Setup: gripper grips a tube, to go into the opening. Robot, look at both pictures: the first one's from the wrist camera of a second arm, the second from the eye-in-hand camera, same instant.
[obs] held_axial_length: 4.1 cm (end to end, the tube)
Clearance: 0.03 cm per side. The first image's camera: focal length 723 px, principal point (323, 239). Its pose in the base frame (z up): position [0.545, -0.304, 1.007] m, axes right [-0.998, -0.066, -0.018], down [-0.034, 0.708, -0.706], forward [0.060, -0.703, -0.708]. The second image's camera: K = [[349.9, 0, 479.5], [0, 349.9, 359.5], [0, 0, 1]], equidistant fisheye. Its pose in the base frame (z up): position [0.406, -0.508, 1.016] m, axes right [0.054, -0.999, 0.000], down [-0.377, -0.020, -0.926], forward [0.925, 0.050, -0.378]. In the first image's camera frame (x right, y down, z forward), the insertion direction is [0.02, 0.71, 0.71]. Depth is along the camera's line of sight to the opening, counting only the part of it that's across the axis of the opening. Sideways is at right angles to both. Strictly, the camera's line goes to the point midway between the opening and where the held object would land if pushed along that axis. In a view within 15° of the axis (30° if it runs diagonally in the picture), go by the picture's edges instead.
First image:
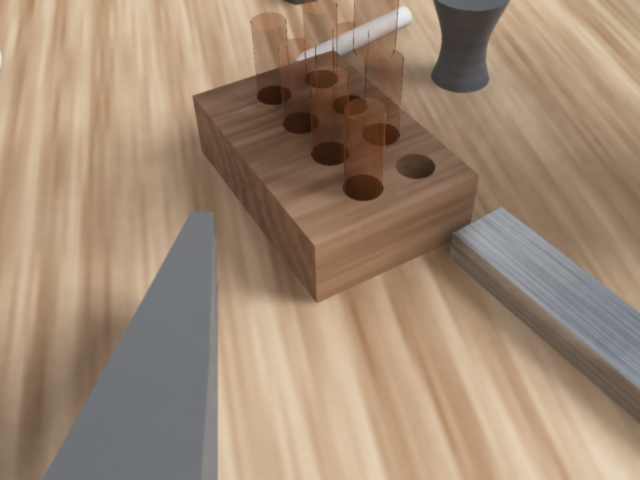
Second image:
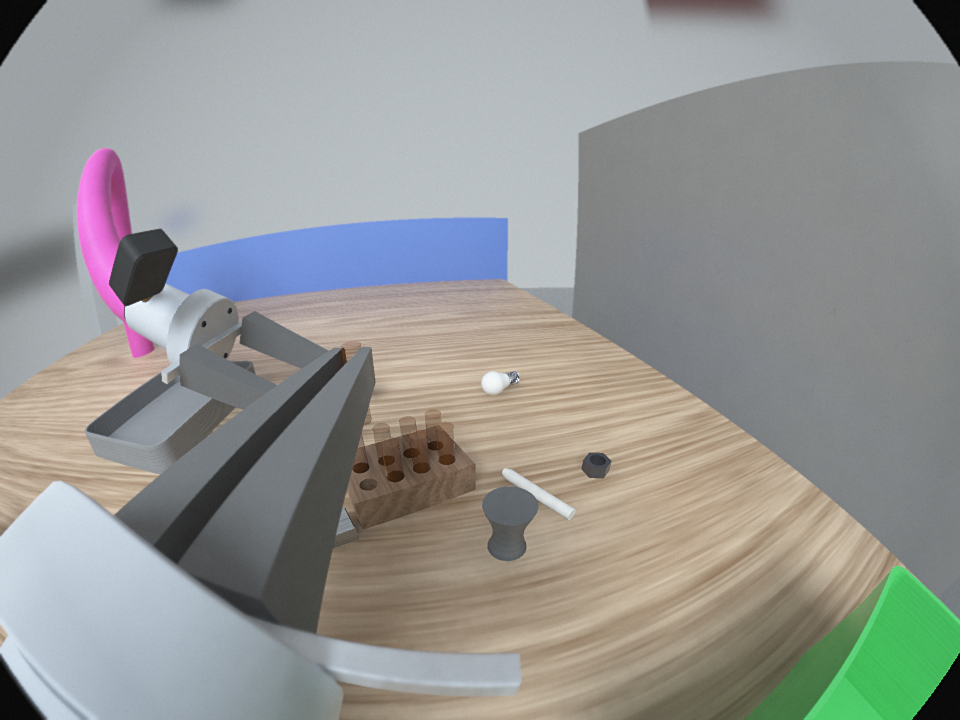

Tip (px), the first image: (374, 52)
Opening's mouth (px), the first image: (415, 166)
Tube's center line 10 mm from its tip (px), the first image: (376, 8)
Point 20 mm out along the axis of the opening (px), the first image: (421, 97)
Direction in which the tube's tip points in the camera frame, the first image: [0.00, 0.71, 0.70]
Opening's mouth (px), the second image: (368, 484)
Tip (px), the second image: (362, 421)
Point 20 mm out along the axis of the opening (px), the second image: (361, 454)
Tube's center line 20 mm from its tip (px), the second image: (356, 385)
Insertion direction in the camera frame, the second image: [0.00, 0.93, 0.38]
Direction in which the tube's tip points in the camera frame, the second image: [-0.01, 0.92, 0.39]
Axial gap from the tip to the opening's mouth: 32 mm
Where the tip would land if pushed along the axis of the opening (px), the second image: (372, 470)
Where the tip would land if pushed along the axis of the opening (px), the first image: (369, 167)
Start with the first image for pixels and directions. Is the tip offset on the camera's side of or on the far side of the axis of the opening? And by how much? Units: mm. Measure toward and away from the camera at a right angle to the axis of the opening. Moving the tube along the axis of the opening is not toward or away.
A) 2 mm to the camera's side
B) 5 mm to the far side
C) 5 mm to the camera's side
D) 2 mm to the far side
A
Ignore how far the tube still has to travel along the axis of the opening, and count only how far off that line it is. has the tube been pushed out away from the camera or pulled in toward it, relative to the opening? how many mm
pulled in toward the camera, 2 mm
